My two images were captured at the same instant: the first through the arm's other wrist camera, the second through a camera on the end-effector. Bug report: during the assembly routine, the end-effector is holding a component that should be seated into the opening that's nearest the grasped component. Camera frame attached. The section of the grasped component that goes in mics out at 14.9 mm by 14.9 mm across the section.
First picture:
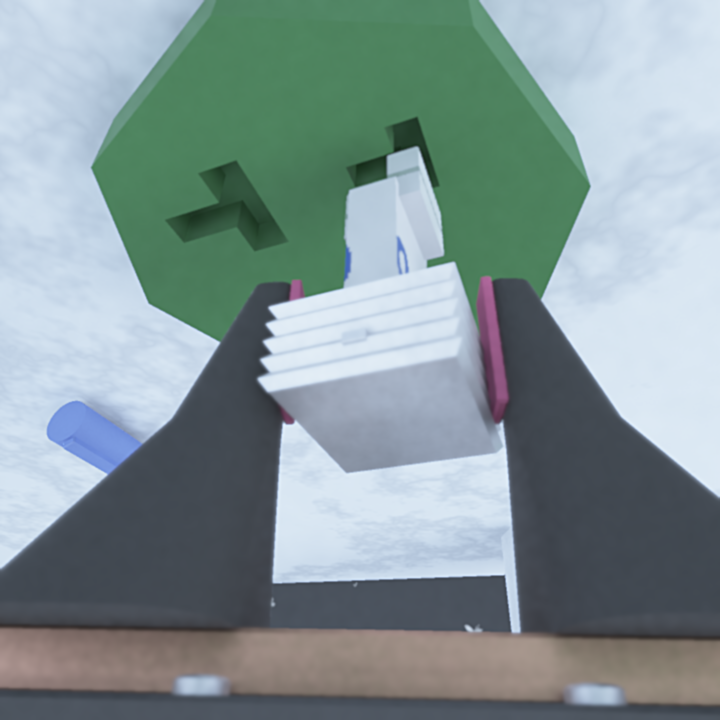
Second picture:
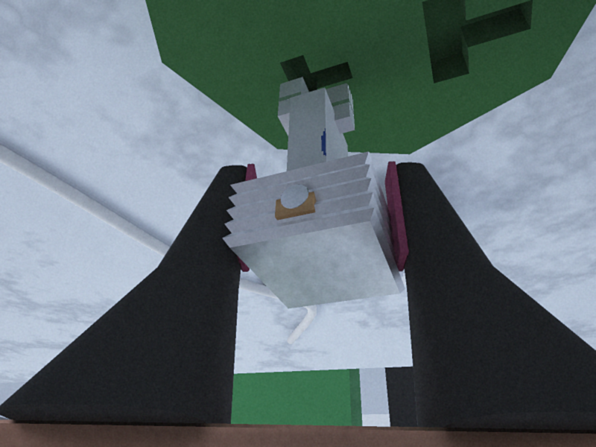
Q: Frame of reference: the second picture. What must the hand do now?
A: It's lined up and straight, so slide it straight in.

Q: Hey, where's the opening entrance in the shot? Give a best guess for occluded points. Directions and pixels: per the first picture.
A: (389, 165)

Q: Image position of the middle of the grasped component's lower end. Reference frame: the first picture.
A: (389, 191)

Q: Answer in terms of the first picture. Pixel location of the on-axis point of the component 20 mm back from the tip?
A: (390, 271)

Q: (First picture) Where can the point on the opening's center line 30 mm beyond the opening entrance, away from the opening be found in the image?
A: (390, 283)

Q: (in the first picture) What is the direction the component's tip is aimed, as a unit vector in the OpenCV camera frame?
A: [0.02, -0.82, 0.58]

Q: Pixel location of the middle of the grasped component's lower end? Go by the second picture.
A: (320, 98)

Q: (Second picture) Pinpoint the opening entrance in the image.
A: (320, 79)

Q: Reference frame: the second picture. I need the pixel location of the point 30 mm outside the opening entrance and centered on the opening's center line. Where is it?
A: (320, 166)

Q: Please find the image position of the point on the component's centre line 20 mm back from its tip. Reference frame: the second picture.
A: (320, 157)

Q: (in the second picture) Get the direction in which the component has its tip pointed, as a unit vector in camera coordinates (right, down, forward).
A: [0.02, -0.82, 0.58]

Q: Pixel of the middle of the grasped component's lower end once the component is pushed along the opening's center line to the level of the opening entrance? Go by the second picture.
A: (320, 79)

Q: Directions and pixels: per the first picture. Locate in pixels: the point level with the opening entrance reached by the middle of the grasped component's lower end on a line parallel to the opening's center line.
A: (389, 165)

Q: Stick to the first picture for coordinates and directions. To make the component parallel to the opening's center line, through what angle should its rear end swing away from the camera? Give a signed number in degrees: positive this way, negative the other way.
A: 0.0
